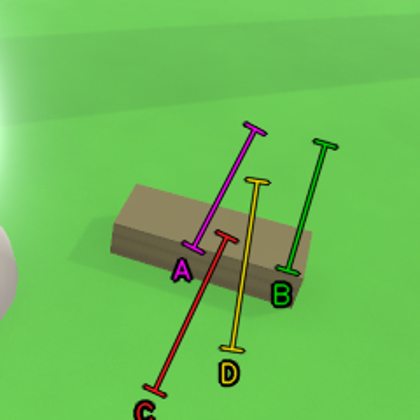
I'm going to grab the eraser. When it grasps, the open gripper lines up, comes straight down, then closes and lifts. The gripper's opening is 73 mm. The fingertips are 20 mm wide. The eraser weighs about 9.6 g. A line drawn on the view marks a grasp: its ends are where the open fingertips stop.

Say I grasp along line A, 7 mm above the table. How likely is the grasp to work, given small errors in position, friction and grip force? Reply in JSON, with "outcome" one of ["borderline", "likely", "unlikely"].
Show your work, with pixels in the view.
Open fingertips: (193, 247) and (255, 129)
Way in: a finger hits the eraser at (168, 231).
Answer: {"outcome": "unlikely"}
